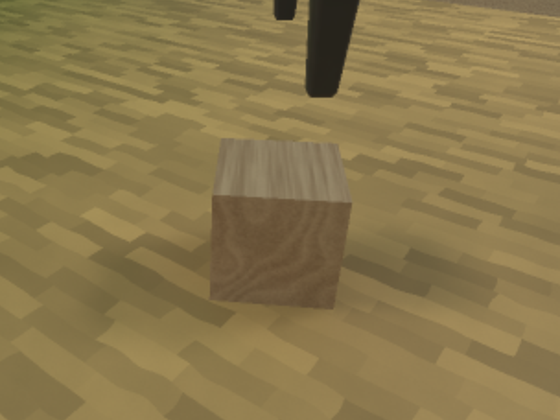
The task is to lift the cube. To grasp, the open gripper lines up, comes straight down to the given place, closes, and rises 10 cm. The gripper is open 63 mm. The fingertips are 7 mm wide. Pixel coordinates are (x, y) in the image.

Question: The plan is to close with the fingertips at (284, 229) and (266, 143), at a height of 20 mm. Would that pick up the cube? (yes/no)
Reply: no
